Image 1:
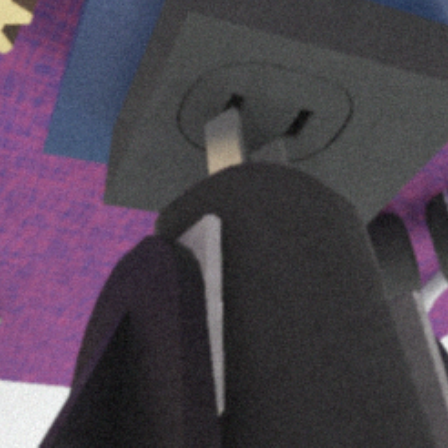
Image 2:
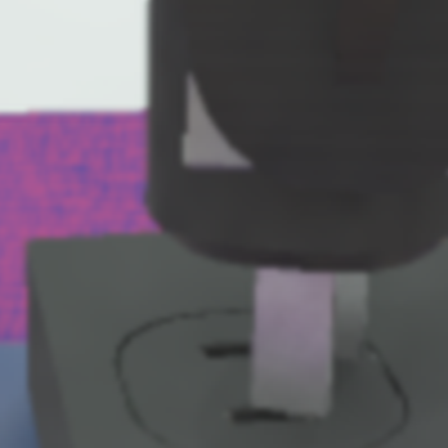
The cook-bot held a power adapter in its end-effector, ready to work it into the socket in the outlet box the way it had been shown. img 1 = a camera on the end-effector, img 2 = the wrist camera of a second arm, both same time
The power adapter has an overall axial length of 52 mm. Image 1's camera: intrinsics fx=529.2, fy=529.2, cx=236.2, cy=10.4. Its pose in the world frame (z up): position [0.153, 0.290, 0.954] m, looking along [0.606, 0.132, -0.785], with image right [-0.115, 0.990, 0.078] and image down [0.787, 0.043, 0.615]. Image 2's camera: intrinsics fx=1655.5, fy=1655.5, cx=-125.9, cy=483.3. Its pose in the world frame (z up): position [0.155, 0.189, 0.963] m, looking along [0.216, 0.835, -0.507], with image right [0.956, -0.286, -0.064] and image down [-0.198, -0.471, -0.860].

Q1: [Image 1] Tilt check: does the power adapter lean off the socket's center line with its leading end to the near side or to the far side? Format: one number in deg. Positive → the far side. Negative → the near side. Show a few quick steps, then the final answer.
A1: Leading end at (244, 131)
30 mm back along its center line: (276, 314)
If it were straight, that would be at (265, 313)
The difference has a component of 2.7 px to the far side
At about 3.25 px/mm, that's 2.7 / 3.25 = 0.8 mm
Its tail end leans asin(0.8 / 30) = 2° that way, so its leading end points to the near side
=> -2

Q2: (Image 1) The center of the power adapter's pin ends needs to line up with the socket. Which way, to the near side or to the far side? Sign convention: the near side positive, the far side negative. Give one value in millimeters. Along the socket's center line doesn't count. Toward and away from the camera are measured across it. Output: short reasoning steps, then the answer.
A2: Image 1: leading end at (244, 131), socket at (265, 117)
Image 2: leading end at (307, 383), socket at (256, 379)
Let g be the gap along the axis, d the offset away from image 1's camera, and s the offset to the right in image 1
s ≈ -4.0 mm
In image 1 it looks 1.9 mm out along the axis: 0.77 g + 0.64 d + 0.02 s = 1.9
In image 2 it looks 4.5 mm across the axis (right is positive): 0.74 d - 0.67 s = 4.5
Solving: g = 0.5 mm, d = 2.5 mm
=> 2.5

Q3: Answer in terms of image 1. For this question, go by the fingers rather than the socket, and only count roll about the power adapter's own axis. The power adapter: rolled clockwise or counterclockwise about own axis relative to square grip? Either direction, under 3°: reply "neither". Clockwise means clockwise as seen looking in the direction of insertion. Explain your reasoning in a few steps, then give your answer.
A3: Across its leading end, its midline runs from (231, 140) to (258, 123)
Square in the fingers, that would run from (234, 141) to (255, 121)
So it's rolled about 13° clockwise
=> Clockwise

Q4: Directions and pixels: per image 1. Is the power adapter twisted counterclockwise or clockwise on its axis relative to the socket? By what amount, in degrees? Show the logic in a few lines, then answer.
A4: Across its leading end, its midline runs from (231, 140) to (258, 123)
Matched to the socket, that would run from (237, 142) to (251, 120)
So it's rolled about 27° clockwise
=> Clockwise, 27°

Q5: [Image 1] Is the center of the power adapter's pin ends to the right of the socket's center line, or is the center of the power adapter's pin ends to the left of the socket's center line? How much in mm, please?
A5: Left, 4.0 mm

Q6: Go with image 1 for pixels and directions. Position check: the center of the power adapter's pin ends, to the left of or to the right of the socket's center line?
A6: Left

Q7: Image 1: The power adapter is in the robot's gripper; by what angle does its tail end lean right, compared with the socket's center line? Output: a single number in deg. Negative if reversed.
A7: 3

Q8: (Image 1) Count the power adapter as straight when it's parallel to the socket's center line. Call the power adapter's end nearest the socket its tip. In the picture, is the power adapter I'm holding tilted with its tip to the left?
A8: Yes
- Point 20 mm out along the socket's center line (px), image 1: (282, 224)
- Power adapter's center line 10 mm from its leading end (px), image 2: (314, 277)
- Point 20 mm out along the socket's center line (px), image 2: (268, 168)
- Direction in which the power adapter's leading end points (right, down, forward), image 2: [0.06, 0.89, 0.46]
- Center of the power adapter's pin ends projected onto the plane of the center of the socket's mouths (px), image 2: (307, 388)
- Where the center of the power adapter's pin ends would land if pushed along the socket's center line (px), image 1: (244, 129)
